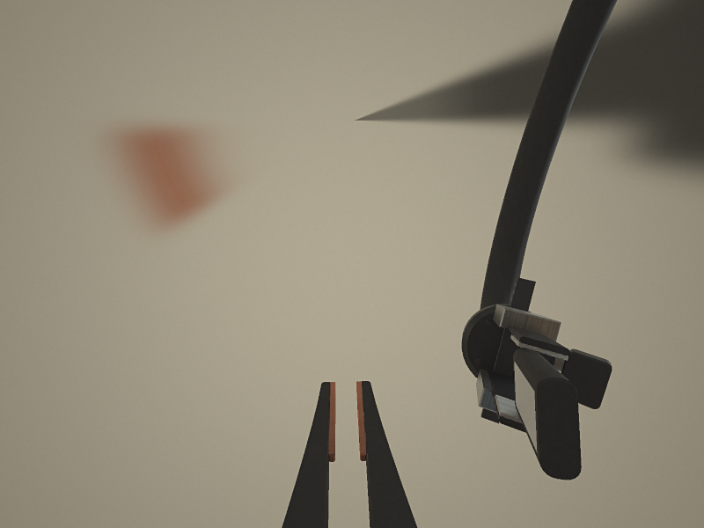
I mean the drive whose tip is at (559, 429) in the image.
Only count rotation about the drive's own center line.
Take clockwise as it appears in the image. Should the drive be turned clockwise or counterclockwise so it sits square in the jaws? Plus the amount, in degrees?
clockwise, 15°

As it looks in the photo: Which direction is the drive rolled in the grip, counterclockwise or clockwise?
counterclockwise

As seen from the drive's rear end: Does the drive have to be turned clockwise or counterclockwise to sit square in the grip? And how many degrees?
counterclockwise, 15°

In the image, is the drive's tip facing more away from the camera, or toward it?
toward
